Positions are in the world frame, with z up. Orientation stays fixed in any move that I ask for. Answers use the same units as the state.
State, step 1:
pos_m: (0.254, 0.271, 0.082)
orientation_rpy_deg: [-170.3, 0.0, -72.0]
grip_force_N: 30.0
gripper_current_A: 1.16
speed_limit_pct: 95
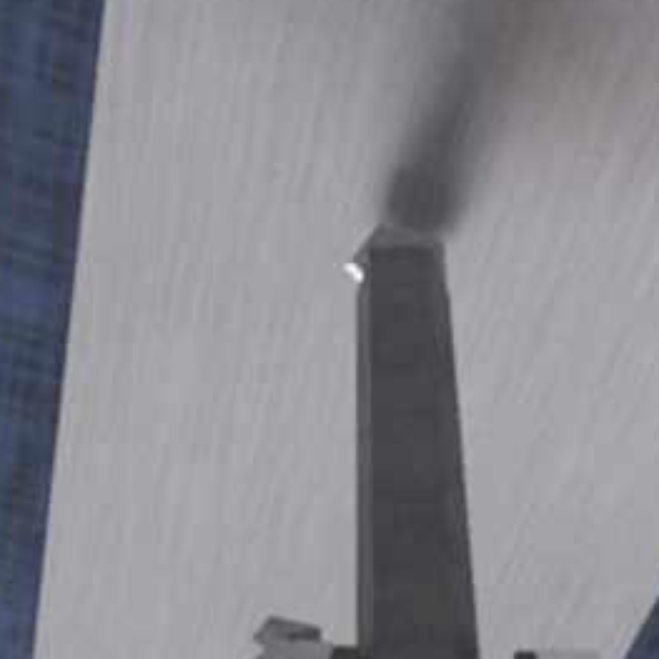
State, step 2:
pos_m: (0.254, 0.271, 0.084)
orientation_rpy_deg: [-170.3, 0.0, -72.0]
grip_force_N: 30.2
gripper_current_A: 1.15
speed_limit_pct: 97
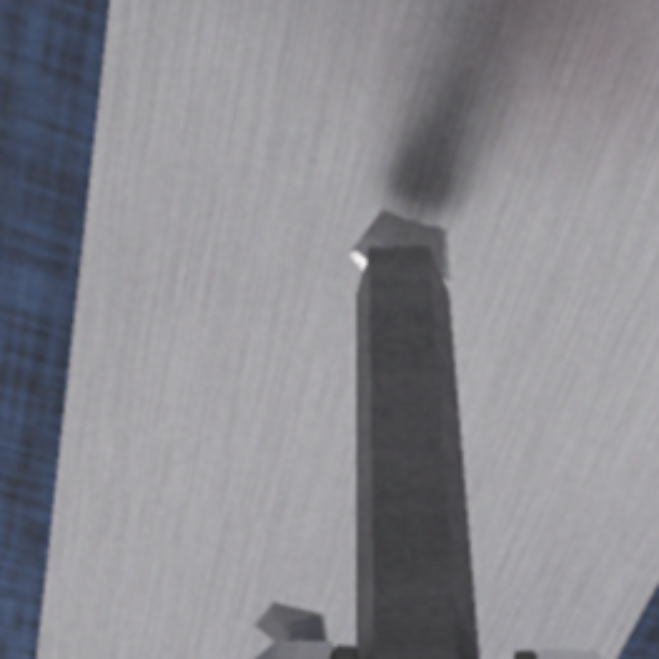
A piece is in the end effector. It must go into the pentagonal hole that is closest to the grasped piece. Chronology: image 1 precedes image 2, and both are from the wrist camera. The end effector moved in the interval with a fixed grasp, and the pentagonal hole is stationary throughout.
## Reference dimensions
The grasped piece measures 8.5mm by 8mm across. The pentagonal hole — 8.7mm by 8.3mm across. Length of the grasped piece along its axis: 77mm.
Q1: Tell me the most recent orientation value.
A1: [-170.3, 0.0, -72.0]

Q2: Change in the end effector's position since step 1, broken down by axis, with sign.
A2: (0.000, 0.000, 0.002)

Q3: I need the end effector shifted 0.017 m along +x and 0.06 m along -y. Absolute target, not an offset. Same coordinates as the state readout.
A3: (0.271, 0.211, 0.084)
